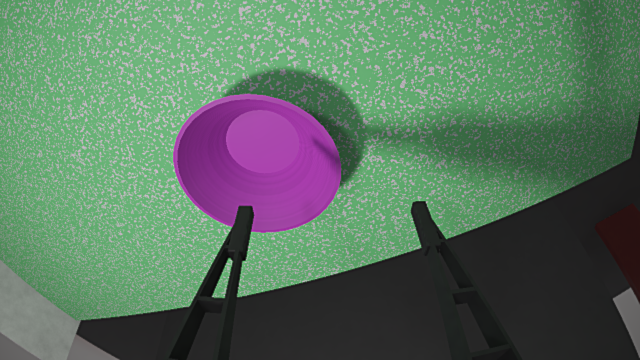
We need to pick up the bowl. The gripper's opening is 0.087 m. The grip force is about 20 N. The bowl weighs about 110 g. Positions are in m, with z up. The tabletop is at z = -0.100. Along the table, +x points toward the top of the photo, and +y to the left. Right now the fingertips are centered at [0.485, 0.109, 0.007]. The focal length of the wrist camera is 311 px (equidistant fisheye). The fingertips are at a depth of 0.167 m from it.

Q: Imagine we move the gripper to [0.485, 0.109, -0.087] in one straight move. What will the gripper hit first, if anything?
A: Nothing

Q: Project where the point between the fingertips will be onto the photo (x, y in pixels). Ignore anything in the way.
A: [327, 125]

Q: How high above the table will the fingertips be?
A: 0.013 m

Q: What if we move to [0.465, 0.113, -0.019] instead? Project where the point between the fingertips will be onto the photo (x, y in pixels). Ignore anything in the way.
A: [323, 203]

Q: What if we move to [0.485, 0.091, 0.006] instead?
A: [365, 207]
